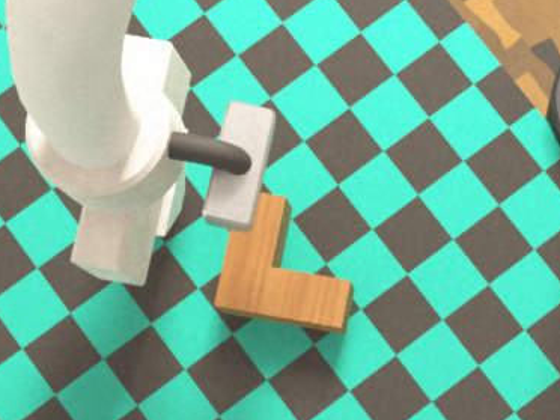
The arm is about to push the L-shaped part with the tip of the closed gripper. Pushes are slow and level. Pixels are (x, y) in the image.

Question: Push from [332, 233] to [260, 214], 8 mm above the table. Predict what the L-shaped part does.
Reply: It slides, and turns counterclockwise by about 30° (seen from above).
